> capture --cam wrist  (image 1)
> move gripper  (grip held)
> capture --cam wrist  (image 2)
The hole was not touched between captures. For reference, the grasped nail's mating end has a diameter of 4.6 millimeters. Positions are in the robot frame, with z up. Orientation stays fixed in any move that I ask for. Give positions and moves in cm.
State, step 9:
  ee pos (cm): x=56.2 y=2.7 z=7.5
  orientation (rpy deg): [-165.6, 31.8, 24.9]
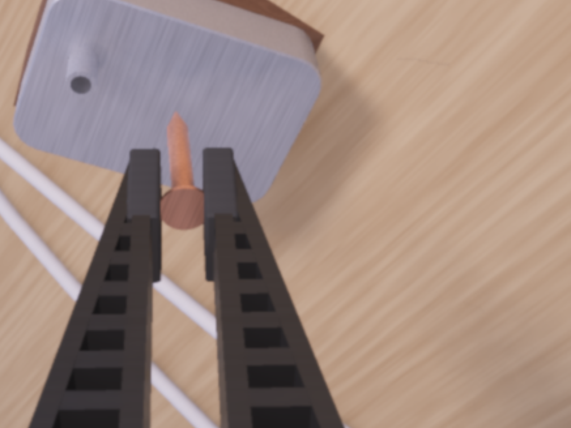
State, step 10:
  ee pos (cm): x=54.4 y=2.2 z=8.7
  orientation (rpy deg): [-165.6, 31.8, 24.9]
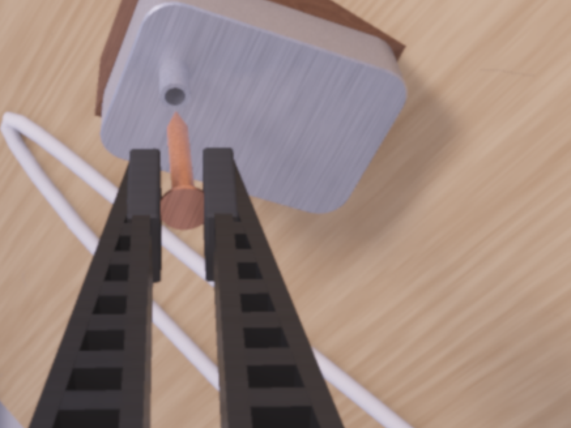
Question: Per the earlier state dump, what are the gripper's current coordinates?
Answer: x=54.4 y=2.2 z=8.7

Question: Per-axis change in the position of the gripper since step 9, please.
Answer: x=-1.8 y=-0.5 z=1.2

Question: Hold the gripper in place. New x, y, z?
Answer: x=54.4 y=2.2 z=8.7

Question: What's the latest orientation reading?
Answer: [-165.6, 31.8, 24.9]
